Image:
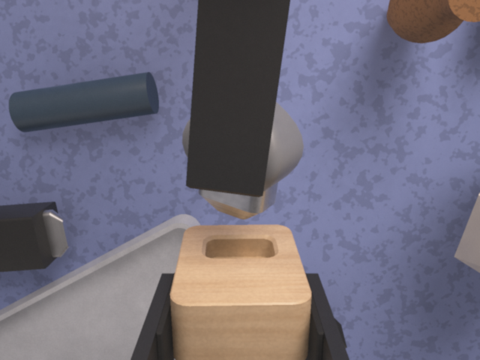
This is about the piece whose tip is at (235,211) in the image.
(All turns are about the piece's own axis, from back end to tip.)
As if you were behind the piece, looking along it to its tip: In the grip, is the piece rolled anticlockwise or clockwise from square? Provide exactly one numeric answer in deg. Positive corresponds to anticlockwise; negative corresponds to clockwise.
-25
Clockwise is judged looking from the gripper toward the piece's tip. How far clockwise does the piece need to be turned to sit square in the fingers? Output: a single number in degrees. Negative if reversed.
-25
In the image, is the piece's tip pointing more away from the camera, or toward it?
away
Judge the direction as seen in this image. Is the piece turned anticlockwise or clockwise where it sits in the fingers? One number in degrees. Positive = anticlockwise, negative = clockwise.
-25
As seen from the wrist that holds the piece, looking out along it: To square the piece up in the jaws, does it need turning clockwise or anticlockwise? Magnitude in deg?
anticlockwise, 25°
